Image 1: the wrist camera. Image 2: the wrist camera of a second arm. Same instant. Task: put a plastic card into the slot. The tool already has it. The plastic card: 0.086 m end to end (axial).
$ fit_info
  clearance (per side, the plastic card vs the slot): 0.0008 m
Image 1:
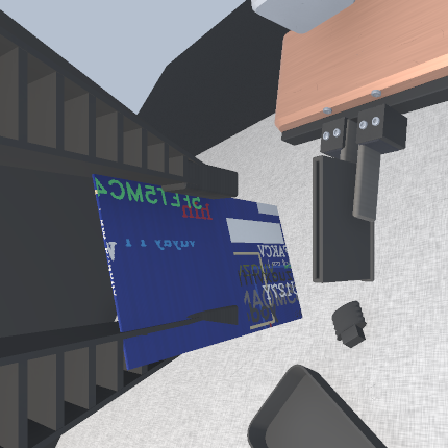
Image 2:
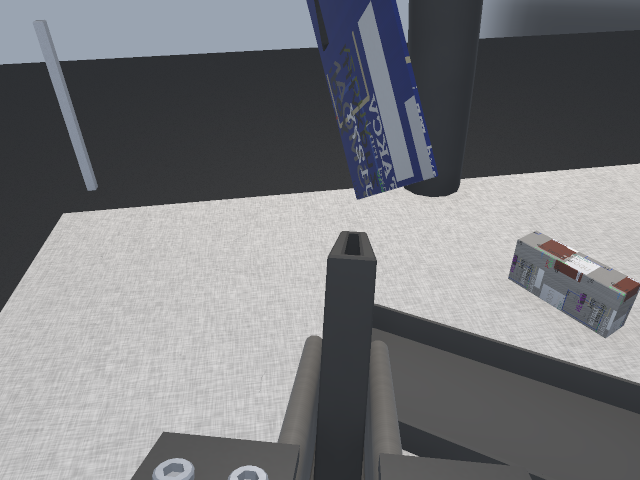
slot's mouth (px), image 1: (317, 219)
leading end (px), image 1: (289, 261)
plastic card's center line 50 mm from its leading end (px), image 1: (209, 264)
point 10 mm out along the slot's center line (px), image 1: (300, 218)
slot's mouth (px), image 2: (353, 240)
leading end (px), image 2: (388, 190)
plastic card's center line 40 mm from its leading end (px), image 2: (346, 25)
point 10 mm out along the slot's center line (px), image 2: (356, 190)
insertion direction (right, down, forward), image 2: [-0.06, 0.99, 0.08]
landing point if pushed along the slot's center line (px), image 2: (384, 235)
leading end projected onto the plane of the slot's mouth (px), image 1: (306, 260)
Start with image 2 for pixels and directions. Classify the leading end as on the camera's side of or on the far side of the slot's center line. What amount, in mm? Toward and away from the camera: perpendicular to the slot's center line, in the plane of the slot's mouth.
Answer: far side, 20 mm
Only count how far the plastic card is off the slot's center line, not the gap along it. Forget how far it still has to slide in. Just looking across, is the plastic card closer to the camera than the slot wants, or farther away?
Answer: farther away
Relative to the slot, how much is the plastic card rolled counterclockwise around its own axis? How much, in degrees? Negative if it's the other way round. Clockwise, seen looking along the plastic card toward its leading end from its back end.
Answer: 16
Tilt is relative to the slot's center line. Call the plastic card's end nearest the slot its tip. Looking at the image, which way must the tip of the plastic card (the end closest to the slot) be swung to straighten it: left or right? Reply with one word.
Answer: left
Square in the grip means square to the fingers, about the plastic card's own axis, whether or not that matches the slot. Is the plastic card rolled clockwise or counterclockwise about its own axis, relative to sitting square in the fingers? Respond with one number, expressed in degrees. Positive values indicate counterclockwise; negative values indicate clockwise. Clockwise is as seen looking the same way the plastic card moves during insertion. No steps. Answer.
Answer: 16
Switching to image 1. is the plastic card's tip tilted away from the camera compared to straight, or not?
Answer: yes
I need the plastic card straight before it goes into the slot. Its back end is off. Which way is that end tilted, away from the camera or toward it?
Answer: Toward the camera.
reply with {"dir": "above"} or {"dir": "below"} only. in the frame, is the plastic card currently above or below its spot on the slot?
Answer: {"dir": "below"}
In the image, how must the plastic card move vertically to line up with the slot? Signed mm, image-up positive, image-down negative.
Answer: +20 mm
